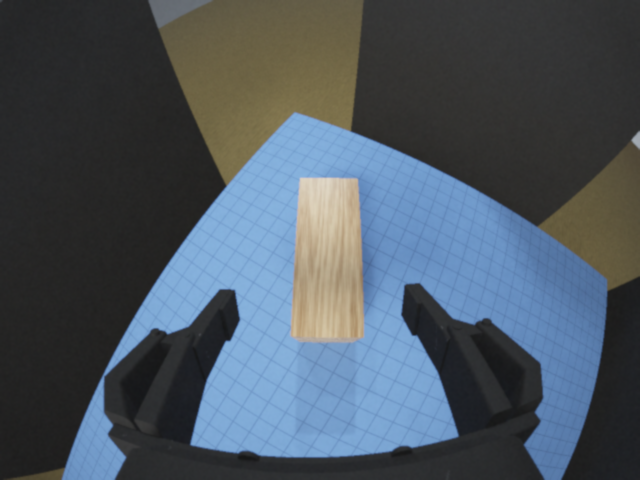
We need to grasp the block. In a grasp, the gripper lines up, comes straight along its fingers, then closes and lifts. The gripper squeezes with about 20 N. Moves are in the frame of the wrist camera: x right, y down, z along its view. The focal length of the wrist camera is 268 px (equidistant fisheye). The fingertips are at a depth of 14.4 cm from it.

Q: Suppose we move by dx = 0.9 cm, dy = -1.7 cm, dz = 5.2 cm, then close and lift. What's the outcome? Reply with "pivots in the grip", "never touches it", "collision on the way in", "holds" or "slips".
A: never touches it

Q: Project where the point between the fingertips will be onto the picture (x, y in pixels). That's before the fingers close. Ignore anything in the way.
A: (332, 265)
